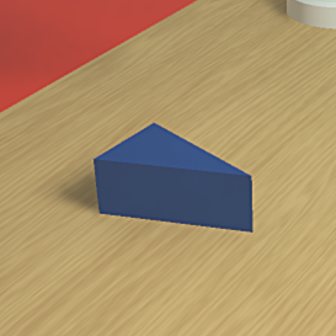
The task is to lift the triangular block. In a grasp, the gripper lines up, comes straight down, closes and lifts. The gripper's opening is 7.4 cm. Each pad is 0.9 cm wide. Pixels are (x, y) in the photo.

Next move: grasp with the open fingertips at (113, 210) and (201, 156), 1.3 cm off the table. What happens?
It's held firmly, and lifts cleanly.
